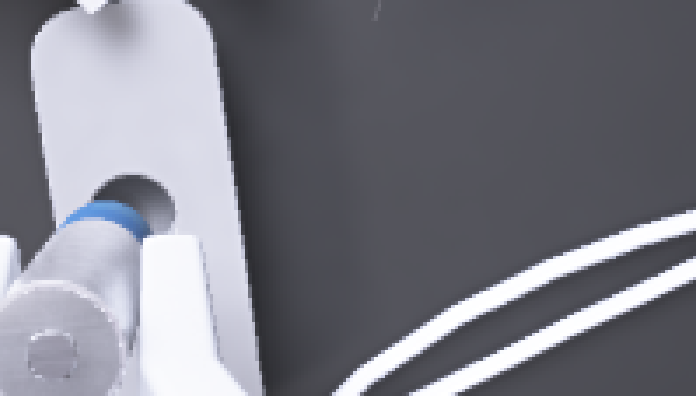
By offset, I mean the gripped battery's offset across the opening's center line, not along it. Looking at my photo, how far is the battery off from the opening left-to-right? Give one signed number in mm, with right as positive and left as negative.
-3.2 mm
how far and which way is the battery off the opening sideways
3.2 mm left
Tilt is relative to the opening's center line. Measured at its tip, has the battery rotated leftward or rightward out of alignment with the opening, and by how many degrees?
Rightward, 2°
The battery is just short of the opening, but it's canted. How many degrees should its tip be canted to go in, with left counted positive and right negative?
+2°
